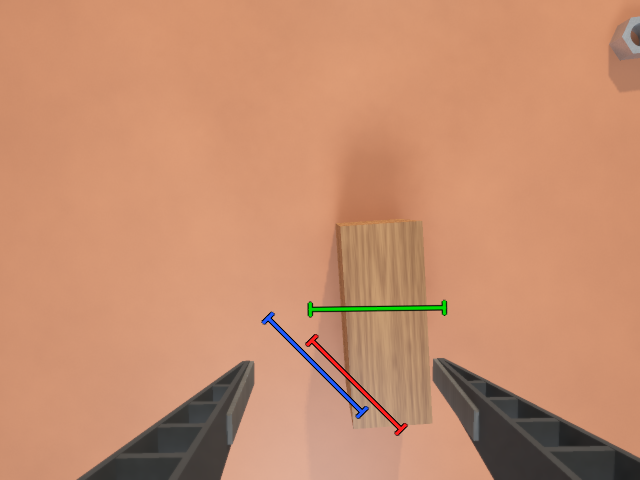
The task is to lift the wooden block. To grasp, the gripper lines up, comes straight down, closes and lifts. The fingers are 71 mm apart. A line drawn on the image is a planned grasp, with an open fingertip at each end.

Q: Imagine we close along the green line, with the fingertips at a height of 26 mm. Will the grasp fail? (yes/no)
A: no

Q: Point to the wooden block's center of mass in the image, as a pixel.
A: (379, 313)
